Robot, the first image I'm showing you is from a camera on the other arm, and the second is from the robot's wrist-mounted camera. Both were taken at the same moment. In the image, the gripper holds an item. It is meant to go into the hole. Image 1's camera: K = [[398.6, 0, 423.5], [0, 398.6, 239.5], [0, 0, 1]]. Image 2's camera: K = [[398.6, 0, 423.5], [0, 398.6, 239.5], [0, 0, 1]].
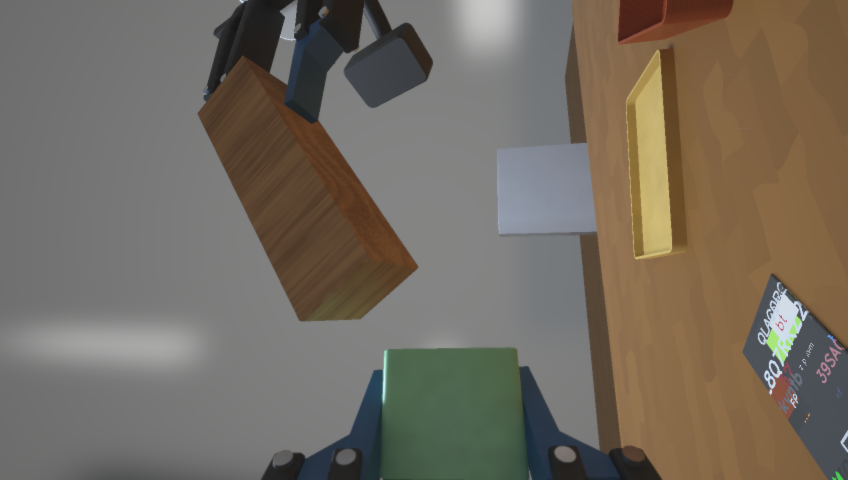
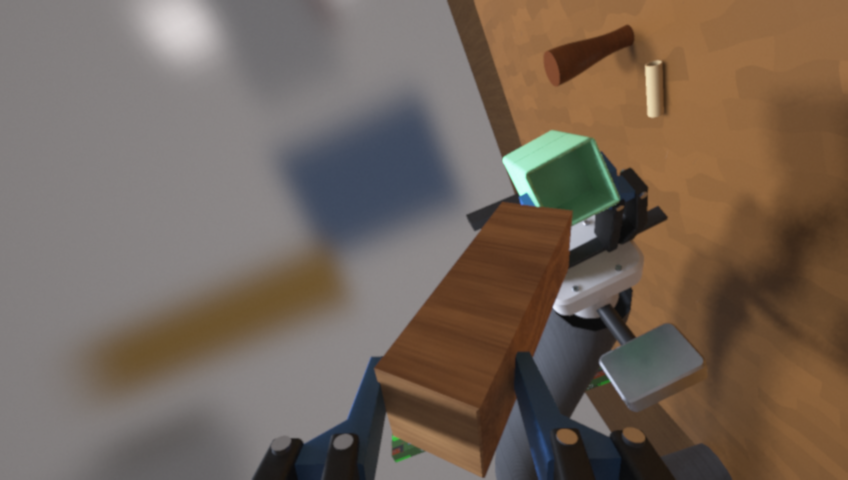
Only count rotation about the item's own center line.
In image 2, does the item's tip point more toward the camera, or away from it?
away
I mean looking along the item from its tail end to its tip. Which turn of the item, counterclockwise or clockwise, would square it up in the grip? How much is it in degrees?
clockwise, 4 degrees
